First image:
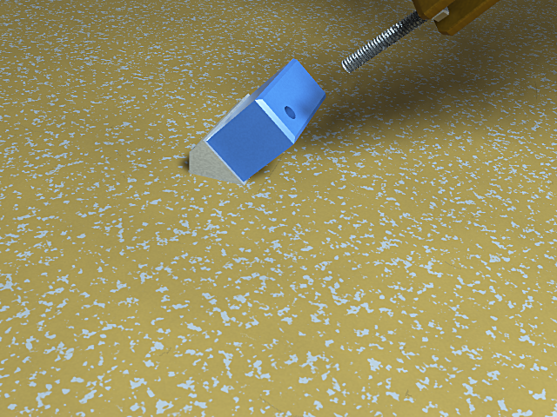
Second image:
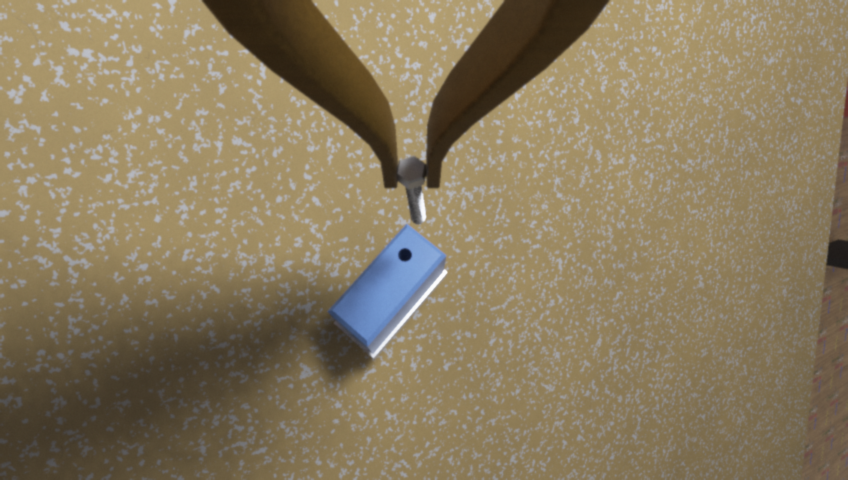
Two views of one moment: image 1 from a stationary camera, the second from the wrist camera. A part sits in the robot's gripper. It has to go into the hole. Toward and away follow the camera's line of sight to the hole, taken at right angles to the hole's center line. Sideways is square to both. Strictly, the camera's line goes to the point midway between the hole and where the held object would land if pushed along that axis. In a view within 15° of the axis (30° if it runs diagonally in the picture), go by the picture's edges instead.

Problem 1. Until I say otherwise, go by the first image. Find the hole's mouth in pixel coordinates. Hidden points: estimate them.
[290, 112]
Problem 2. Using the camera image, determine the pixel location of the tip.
[345, 67]
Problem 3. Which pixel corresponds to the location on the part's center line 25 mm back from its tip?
[411, 22]
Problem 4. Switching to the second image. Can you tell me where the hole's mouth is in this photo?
[404, 254]
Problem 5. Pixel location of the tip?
[418, 217]
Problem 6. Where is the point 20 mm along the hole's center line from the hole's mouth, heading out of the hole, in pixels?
[403, 239]
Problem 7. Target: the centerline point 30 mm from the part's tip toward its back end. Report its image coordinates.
[412, 178]
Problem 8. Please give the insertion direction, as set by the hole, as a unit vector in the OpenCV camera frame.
[0.01, 0.30, 0.95]
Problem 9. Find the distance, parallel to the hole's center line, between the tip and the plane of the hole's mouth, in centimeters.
2.9 cm
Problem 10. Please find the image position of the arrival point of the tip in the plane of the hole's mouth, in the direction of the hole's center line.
[418, 244]
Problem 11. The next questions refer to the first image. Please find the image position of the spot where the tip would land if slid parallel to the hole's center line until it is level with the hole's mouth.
[282, 117]
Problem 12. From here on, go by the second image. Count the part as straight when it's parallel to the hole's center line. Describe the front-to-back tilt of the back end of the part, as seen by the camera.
Leaning away from the camera
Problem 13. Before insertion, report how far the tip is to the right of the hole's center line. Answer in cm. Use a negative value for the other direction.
0.5
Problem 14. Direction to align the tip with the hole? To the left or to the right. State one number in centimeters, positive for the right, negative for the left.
-0.5
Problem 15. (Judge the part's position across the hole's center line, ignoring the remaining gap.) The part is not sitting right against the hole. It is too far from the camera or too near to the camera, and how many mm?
Too far from the camera, by 4 mm.
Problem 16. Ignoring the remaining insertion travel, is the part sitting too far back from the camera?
Yes.
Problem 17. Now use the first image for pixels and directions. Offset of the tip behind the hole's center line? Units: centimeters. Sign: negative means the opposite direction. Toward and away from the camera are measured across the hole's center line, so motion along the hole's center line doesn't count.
-0.7
